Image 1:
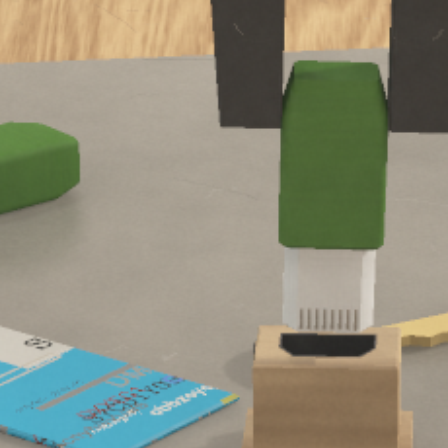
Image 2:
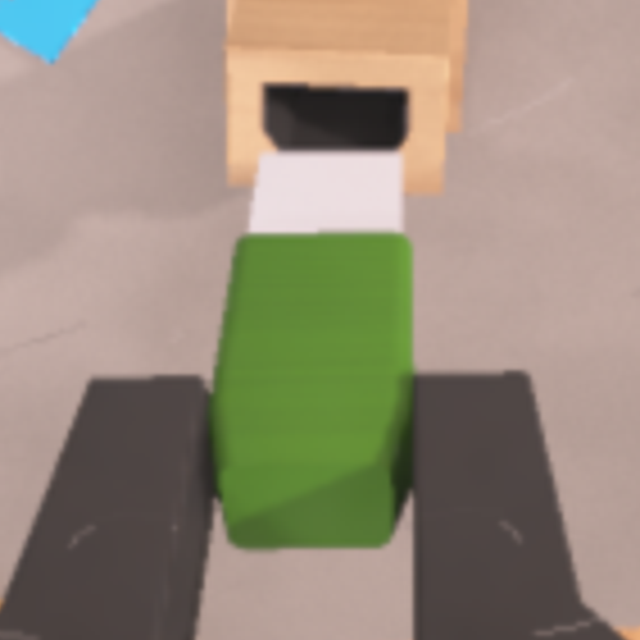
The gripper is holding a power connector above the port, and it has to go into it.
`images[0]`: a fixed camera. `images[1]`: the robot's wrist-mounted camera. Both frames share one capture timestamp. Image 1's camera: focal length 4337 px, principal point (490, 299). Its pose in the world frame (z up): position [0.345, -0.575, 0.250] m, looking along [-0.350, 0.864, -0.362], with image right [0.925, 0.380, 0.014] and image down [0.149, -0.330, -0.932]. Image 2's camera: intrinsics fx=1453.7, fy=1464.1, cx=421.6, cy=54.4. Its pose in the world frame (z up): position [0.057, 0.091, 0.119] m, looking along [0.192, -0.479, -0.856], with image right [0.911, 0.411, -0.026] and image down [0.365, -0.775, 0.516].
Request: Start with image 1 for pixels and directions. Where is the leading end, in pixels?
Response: (327, 322)
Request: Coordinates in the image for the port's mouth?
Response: (327, 345)
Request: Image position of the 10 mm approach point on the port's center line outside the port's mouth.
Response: (327, 286)
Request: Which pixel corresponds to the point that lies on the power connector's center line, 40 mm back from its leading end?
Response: (335, 82)
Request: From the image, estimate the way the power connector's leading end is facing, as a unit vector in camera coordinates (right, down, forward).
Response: [-0.05, 0.93, 0.36]
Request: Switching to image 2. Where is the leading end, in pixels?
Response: (332, 186)
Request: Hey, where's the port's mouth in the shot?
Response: (335, 125)
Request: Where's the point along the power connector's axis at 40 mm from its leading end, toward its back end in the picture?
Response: (309, 489)
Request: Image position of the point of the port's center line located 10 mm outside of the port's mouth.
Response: (327, 182)
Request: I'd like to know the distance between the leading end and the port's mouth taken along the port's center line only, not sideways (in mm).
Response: 5 mm
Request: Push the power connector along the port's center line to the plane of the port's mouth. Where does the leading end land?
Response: (336, 156)
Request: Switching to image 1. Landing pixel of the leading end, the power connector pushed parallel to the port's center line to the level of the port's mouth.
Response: (327, 354)
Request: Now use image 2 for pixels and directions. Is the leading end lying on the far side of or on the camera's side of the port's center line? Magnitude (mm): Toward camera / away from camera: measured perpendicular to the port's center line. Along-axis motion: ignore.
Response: Far side, 4 mm
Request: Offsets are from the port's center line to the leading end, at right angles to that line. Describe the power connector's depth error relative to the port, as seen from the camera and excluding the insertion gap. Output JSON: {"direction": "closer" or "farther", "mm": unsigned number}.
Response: {"direction": "farther", "mm": 4}
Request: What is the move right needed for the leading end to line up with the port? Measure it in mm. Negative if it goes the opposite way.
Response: -1
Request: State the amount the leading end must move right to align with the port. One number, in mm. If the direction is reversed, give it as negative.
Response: -1
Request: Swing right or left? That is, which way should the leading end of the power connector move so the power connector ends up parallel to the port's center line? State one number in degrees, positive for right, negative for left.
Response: 2
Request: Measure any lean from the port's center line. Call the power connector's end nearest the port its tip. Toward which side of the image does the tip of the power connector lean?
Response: Left
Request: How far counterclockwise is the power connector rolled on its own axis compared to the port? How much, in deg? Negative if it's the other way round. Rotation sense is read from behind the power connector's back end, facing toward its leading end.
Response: 3
